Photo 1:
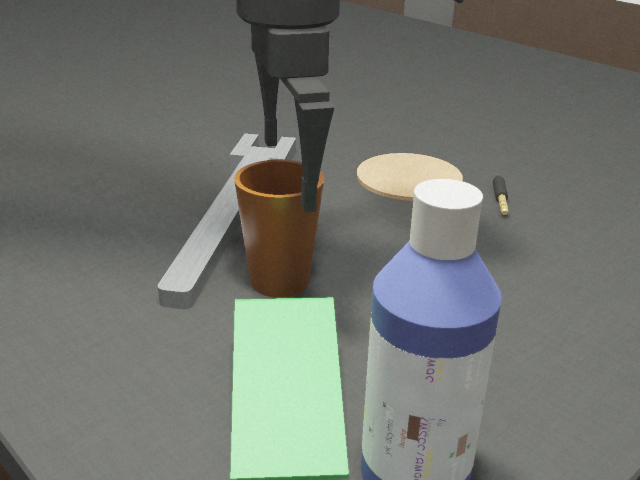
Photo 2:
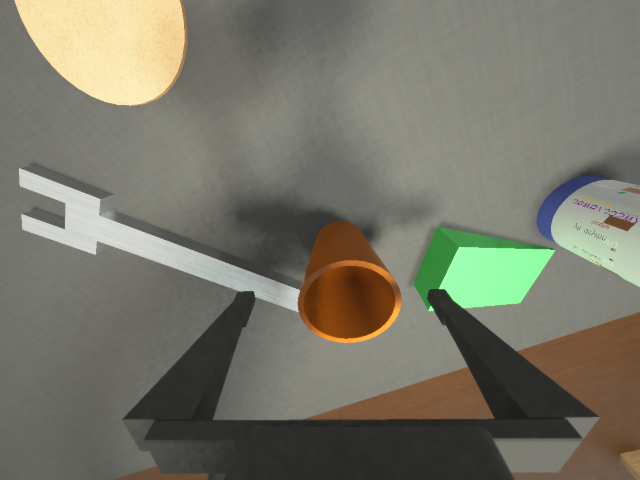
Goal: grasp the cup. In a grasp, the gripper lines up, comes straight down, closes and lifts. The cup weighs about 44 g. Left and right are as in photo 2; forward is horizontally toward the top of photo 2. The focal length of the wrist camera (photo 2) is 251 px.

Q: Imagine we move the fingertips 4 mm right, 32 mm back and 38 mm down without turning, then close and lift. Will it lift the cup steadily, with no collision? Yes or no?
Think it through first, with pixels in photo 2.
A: Open fingertips: (276, 298) and (405, 297)
Their height above the table: 45 mm
Way in: clear.
The fingers overlap it by 38 mm from their tips.
They meet a corner or a slope.
That's too steep for friction to hold.
Answer: No

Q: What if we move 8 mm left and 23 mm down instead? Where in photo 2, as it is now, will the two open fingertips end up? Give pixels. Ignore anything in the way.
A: (250, 273) and (401, 272)

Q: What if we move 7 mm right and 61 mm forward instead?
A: (256, 191) and (467, 187)

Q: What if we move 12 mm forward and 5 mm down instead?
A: (254, 272) and (427, 270)

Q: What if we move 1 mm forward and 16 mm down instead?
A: (260, 278) and (418, 277)

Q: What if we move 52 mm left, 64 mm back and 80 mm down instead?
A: (228, 297) and (329, 296)

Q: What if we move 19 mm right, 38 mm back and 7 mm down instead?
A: (292, 334) and (441, 333)

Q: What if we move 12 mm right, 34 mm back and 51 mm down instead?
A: (289, 290) and (410, 289)

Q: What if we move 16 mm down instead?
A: (261, 280) and (417, 278)
